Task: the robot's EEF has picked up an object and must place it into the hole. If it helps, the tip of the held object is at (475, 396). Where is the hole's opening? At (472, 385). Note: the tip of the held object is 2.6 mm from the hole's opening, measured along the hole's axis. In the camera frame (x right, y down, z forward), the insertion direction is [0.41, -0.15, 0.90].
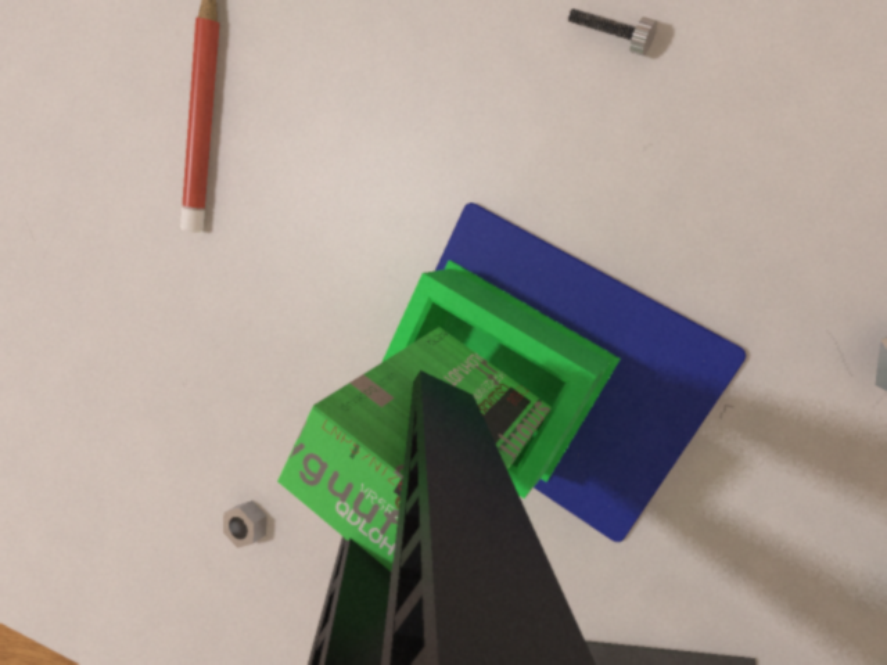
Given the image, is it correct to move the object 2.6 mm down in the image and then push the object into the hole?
No. That move goes the wrong way. Tilt the object's rear end 7 degrees up in the image, pivoting on its tip. Twist it 5 degrees counterclockwise, as seen from its rear end. Shift the object 2.6 mm up in the image. Then slide it straight in.

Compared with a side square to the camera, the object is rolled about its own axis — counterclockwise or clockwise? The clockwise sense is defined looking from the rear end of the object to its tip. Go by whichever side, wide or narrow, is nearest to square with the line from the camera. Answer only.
counterclockwise

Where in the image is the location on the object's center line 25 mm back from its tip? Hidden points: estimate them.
(439, 430)

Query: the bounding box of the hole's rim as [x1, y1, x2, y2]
[391, 302, 564, 469]

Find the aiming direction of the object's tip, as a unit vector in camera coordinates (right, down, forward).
[0.42, -0.27, 0.86]

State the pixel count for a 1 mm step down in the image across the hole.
3.2

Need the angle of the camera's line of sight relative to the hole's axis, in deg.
26 degrees

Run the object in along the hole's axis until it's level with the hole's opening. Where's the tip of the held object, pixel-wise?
(478, 394)
